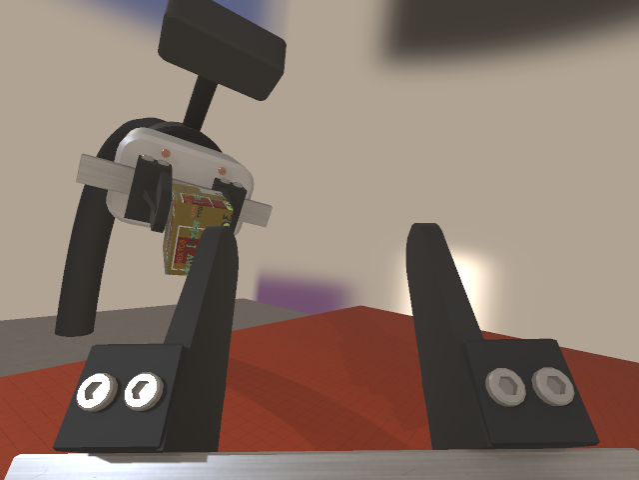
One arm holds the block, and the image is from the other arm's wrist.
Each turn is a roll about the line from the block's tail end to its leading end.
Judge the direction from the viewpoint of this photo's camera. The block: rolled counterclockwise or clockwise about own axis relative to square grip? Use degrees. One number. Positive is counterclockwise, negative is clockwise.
+5
